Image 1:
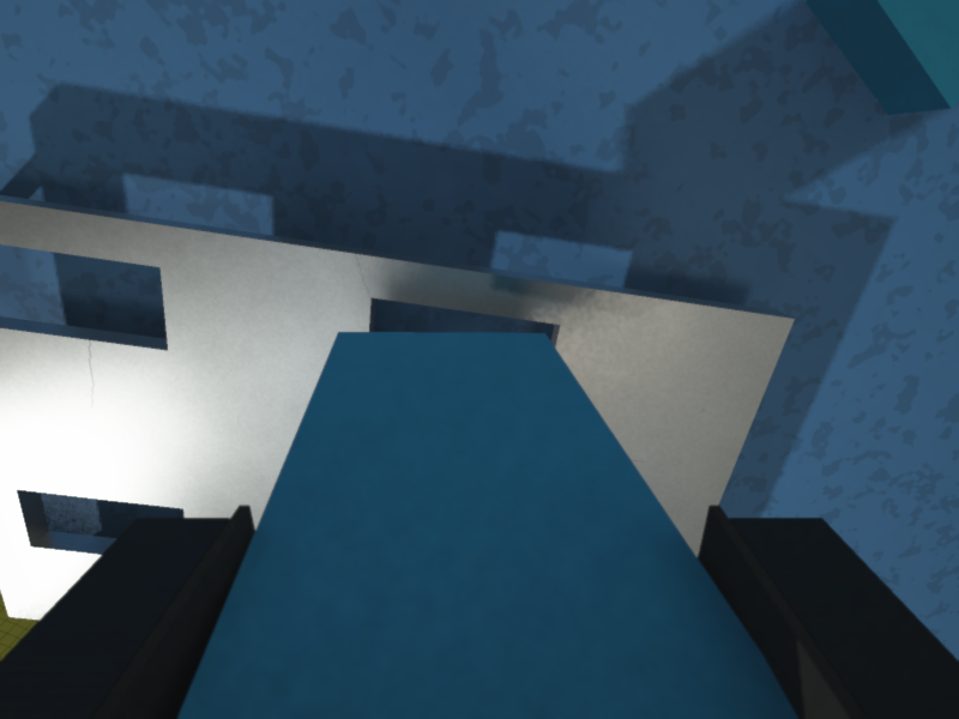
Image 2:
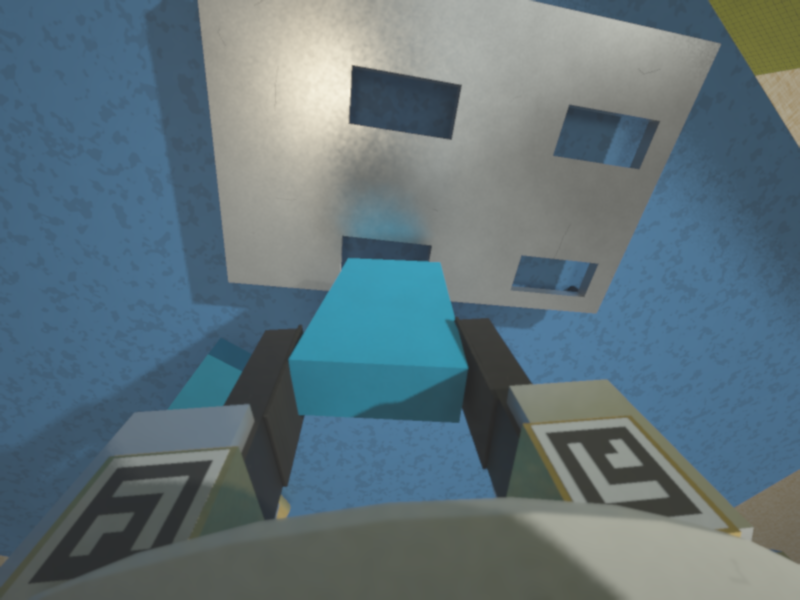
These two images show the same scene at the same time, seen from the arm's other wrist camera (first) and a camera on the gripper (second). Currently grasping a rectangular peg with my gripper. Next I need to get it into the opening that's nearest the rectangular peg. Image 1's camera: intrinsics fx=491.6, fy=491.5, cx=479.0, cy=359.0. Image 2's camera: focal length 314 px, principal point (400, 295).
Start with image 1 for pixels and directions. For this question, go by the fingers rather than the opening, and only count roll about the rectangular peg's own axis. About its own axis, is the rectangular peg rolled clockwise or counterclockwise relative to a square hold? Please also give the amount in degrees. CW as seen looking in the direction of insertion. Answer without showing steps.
clockwise, 3 deg
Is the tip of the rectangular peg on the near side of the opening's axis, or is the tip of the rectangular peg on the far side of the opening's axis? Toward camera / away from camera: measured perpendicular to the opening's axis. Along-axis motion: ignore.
near side
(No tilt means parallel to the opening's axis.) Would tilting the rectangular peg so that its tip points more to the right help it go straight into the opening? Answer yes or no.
yes
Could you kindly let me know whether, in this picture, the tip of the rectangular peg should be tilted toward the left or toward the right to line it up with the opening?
The tip should be tilted toward the right.
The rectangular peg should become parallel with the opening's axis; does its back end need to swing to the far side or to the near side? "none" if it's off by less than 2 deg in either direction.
none
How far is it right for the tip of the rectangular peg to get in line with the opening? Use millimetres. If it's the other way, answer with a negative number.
3.0
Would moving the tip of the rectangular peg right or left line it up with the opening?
right
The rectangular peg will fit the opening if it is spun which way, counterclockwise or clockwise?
clockwise
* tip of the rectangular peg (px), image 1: (443, 371)
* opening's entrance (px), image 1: (461, 351)
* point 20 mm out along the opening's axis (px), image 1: (457, 390)
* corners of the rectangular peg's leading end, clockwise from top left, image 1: (338, 331), (545, 333), (537, 405), (343, 408)
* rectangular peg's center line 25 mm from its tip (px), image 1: (452, 443)
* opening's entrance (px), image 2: (385, 260)
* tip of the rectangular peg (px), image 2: (393, 277)
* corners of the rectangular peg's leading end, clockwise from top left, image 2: (348, 258), (440, 262), (437, 296), (349, 292)
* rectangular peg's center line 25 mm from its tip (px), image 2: (390, 304)
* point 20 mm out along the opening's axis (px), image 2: (387, 276)
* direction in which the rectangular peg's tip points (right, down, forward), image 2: [0.03, -0.42, 0.91]
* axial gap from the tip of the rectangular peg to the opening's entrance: 16.2 mm
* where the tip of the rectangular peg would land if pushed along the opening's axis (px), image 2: (391, 264)
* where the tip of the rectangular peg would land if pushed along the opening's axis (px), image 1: (448, 341)
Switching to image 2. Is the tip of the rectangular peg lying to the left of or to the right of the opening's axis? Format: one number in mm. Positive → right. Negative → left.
2.5
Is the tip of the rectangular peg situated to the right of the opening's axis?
yes
